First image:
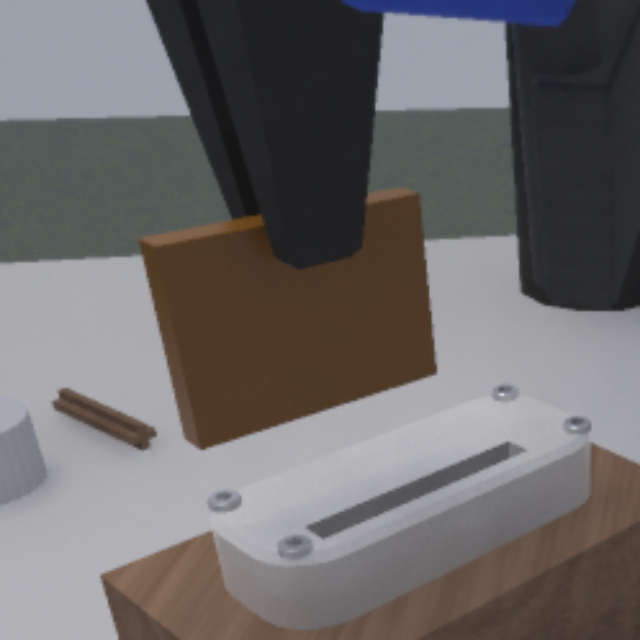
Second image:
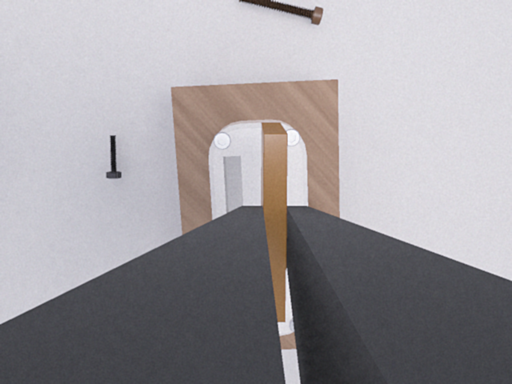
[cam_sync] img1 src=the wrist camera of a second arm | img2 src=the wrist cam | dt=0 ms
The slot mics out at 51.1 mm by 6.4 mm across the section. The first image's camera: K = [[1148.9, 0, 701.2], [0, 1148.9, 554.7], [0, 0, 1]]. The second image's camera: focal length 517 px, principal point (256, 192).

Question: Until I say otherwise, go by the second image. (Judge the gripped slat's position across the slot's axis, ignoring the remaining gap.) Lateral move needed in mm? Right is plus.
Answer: -12.1 mm
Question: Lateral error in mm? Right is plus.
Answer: 12.1 mm
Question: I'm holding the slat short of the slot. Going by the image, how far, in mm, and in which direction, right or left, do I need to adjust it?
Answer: 12.1 mm, left
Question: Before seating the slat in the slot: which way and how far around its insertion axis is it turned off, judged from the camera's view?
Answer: clockwise 3°
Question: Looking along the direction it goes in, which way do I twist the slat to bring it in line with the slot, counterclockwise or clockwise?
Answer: Twist it 3° counterclockwise.
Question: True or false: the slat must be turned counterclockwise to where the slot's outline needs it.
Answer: True
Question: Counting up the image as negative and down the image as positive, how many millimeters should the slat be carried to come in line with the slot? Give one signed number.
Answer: +13.5 mm
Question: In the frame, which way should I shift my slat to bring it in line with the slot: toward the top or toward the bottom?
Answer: bottom
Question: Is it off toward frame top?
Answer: Yes
